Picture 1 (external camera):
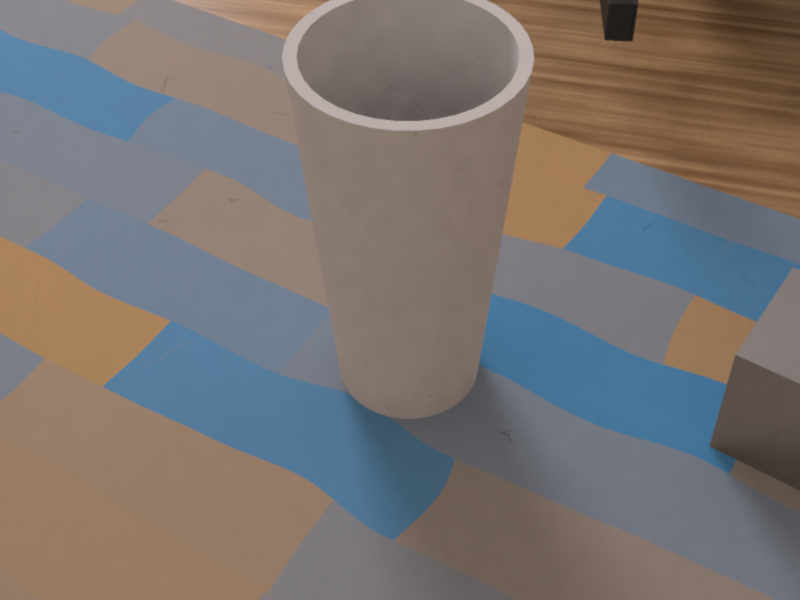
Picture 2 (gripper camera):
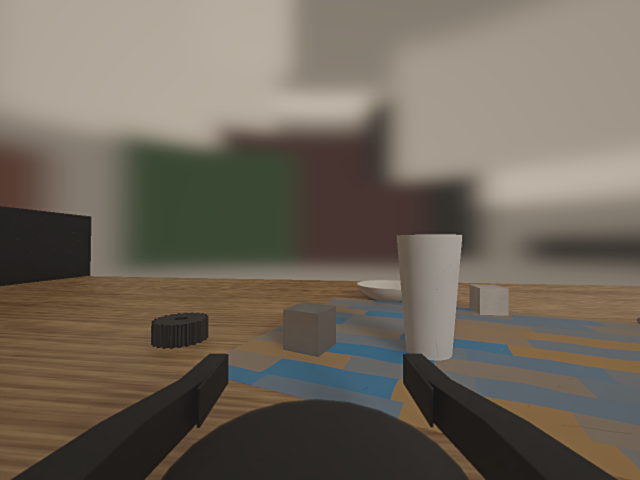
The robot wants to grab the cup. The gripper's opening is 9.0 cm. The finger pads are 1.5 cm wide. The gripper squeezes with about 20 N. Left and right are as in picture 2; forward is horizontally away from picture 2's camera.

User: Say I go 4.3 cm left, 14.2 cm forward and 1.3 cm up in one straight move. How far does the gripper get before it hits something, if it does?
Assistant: All the way
